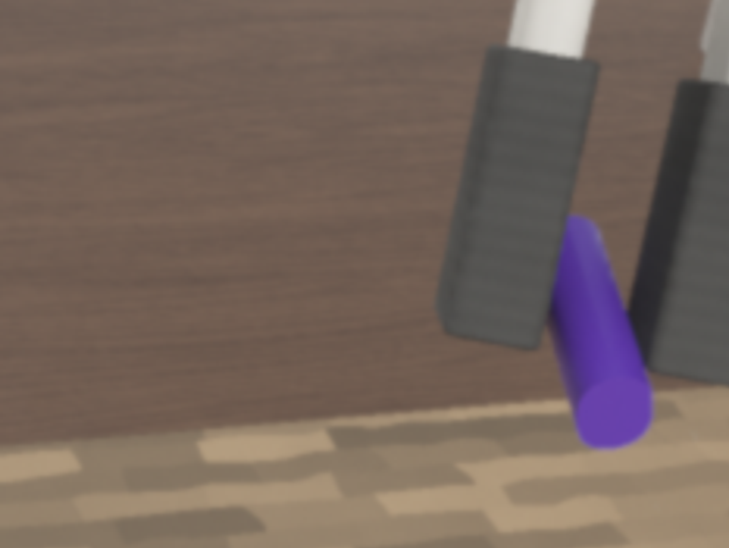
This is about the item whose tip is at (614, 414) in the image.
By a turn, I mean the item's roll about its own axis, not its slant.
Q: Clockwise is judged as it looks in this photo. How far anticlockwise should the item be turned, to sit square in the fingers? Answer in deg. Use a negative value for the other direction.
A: -12

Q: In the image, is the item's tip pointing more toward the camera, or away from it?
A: toward

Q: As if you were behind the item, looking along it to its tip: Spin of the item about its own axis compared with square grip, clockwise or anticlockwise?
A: clockwise
